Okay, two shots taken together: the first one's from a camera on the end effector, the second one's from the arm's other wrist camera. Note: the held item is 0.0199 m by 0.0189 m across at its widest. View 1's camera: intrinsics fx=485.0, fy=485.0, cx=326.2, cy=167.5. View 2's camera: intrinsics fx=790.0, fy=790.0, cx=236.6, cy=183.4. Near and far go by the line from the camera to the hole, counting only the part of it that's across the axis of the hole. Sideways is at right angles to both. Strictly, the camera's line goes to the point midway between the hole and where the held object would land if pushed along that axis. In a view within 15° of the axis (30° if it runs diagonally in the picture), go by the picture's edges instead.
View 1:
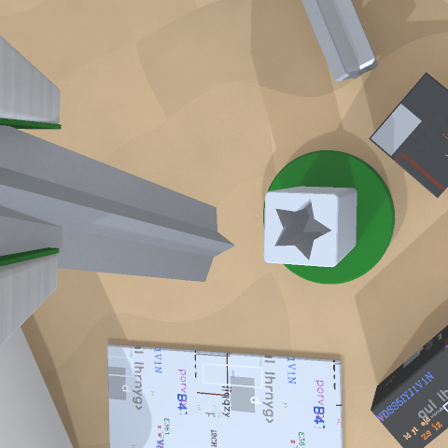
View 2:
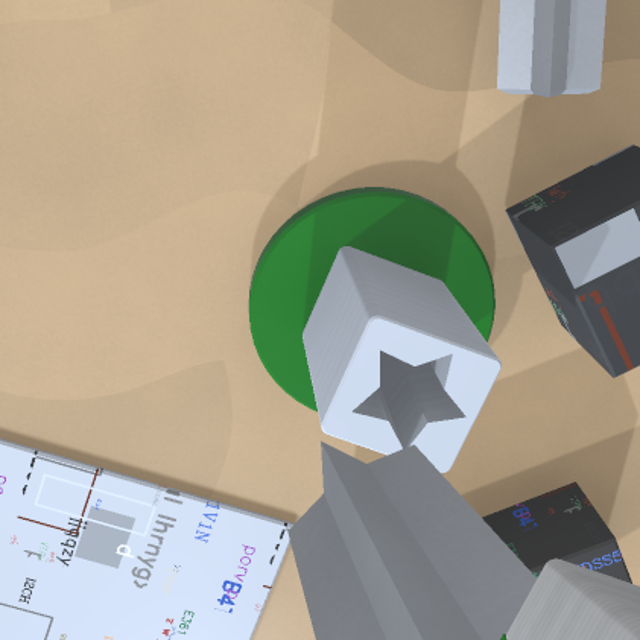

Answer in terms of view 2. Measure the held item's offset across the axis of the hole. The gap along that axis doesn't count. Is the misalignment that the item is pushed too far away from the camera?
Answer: No
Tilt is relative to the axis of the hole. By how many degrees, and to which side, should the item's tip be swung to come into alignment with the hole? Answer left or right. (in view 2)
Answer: 7 degrees, right
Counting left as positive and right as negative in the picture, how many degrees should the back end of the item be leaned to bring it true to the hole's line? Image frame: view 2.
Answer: 7°
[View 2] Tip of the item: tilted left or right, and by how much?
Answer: Left by 7°
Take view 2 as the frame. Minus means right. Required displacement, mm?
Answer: -12 mm
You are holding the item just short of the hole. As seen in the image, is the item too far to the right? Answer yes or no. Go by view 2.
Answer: No
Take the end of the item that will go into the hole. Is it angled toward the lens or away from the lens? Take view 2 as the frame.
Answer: Away from the lens
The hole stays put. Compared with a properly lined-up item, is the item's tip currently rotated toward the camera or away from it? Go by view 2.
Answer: The tip is rotated 14° away from the camera.
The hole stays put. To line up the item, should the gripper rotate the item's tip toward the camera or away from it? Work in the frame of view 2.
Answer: Rotate the tip 14° toward the camera.
